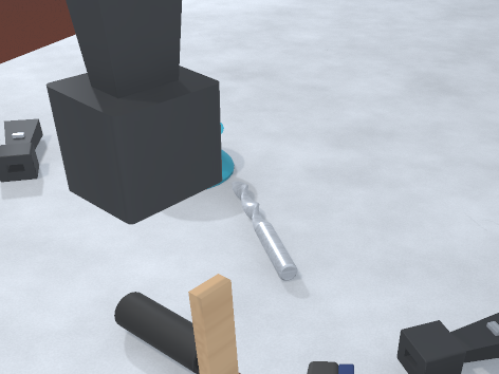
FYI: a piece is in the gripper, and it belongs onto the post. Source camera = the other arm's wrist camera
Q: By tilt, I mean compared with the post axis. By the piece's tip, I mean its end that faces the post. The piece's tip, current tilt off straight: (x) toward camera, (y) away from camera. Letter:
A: y
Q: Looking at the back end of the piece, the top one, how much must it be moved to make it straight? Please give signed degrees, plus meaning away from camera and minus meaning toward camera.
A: +3°
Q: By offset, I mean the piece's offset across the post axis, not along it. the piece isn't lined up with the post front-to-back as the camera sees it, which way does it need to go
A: back, away from the camera
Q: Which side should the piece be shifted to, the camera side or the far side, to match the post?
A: The far side, 6.8 mm.
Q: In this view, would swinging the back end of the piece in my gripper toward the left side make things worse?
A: No
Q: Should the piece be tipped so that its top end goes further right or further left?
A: left
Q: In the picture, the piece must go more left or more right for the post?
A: More right
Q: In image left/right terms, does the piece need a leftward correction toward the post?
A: No
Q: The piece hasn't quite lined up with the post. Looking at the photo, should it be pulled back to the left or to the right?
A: It should be pulled back to the right.
